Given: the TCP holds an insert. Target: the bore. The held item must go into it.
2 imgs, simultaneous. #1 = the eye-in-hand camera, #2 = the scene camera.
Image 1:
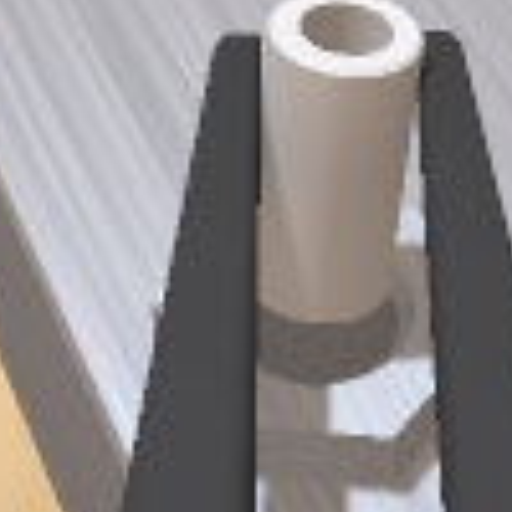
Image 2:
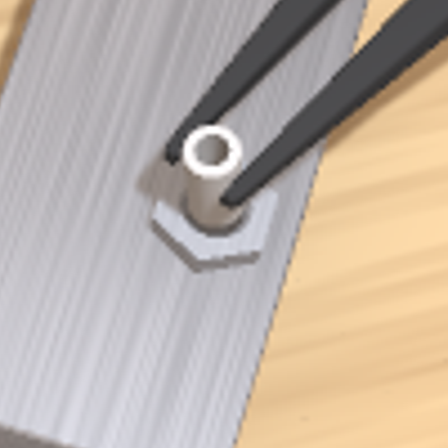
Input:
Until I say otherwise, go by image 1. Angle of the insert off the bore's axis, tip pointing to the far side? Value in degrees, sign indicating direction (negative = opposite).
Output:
-9
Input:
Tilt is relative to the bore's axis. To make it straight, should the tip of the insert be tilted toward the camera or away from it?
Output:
The tip should be tilted 9° away from the camera.
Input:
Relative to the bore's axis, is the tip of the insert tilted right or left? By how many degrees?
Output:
Left, 7°
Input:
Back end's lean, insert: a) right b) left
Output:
a
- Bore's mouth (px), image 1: (319, 309)
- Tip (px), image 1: (316, 274)
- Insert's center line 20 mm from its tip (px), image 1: (346, 30)
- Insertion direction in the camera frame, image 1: [0.04, 0.84, 0.54]
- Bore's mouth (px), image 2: (215, 206)
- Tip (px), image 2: (216, 201)
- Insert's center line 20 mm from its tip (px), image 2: (211, 150)
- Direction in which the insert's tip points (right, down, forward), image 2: [0.16, 0.40, 0.90]
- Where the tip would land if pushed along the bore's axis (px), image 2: (214, 208)
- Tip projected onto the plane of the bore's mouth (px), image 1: (317, 302)
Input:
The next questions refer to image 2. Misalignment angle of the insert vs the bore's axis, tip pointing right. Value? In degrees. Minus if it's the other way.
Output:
10
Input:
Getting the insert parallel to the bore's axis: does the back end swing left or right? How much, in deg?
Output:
Right, 10°
